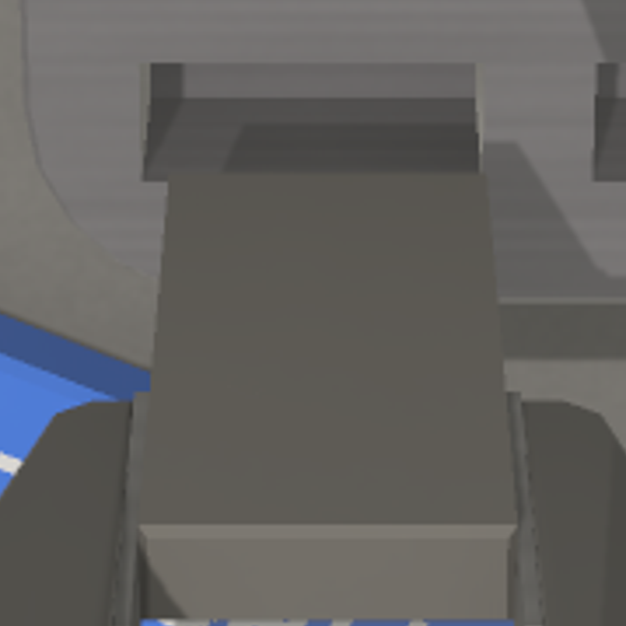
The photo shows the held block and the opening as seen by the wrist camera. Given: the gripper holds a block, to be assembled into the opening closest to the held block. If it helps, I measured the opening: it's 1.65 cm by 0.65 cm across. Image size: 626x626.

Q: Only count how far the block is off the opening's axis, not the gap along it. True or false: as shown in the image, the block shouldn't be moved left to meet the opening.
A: False

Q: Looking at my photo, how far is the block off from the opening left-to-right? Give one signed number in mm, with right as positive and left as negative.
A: +0.8 mm
